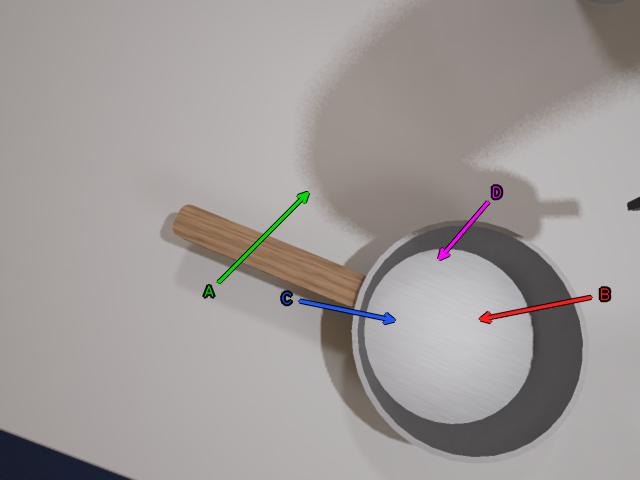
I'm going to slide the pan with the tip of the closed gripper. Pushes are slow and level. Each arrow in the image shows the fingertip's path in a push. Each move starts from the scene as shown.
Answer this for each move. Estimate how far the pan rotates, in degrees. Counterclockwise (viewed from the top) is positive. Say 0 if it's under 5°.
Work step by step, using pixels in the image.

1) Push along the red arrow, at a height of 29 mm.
Center of mass: [441, 328]
Path: [590, 297] to [481, 319]
Looking along the push, its line passes 2 mm right of the center of mass.
That leaves almost no lever to turn it.
Answer: 0

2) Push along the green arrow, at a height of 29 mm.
Center of mass: [441, 328]
Path: [219, 281] to [307, 193]
Looking along the push, its line passes 128 mm left of the center of mass.
Pushing on the left turns it clockwise.
Answer: -27
